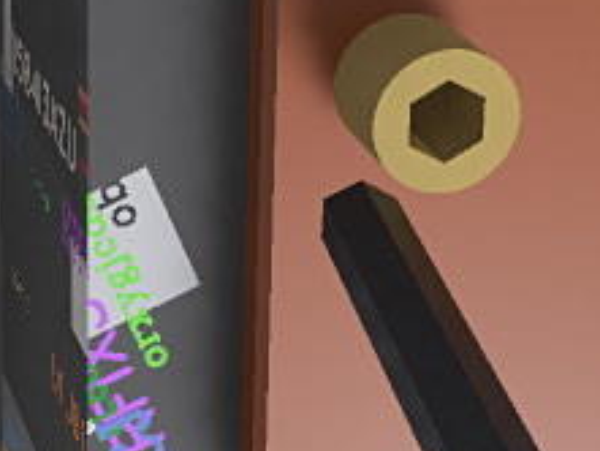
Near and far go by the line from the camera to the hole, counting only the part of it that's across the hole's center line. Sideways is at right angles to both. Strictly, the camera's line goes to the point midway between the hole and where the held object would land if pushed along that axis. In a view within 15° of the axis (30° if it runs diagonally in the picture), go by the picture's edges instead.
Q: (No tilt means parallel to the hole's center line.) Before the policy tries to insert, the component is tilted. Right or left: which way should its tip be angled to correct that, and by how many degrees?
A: Left, 7.0 degrees
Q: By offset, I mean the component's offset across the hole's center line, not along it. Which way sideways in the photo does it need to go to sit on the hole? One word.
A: right
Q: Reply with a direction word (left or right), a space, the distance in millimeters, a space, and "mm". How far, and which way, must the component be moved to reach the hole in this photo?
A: right 9 mm
